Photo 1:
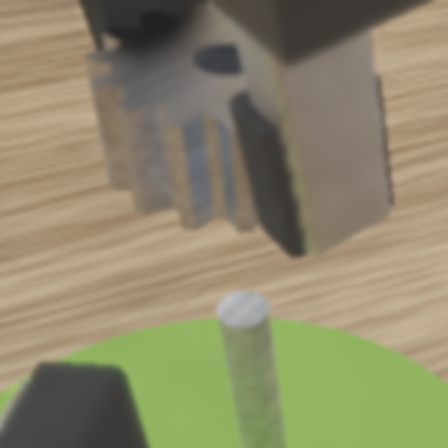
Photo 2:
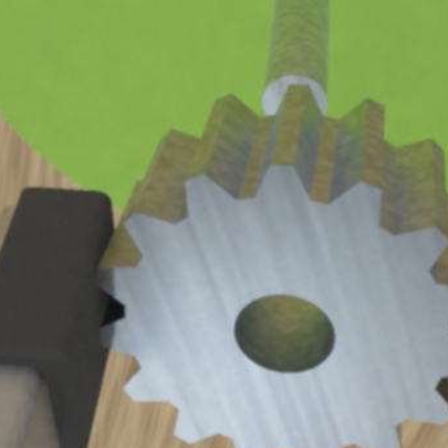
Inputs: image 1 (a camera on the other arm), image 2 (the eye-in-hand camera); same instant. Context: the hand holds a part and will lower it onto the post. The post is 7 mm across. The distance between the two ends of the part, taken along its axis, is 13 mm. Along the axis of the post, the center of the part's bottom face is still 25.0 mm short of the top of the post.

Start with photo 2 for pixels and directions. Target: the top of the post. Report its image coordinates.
(294, 103)

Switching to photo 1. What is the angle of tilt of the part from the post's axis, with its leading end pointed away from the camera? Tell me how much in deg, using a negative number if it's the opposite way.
-5

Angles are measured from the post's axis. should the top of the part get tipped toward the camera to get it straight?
yes

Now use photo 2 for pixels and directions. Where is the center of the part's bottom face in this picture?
(299, 240)

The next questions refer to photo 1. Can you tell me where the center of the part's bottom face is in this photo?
(237, 159)

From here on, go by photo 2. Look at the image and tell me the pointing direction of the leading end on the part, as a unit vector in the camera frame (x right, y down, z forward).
[0.14, -0.54, 0.83]

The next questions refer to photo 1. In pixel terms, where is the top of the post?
(242, 308)

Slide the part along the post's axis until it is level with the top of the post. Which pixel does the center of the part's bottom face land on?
(258, 309)

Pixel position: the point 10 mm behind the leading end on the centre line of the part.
(230, 80)

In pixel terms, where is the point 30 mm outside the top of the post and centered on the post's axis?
(213, 122)

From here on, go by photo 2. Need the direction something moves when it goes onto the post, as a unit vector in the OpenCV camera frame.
[0.08, -0.60, 0.79]

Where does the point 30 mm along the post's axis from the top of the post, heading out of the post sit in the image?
(280, 292)

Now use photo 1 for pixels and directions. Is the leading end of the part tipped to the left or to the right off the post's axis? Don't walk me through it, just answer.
Left

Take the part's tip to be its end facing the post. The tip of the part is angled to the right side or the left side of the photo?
It is angled to the left side.

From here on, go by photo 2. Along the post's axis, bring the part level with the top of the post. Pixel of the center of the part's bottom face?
(308, 91)

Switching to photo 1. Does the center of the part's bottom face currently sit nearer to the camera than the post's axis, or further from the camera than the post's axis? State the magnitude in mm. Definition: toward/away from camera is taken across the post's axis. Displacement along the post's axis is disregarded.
1 mm nearer

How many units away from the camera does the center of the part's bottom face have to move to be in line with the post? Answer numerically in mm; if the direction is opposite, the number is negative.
1

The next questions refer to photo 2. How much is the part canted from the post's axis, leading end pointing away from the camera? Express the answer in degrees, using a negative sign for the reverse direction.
4

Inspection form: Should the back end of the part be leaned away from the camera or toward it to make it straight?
The back end should be leaned 4° away from the camera.
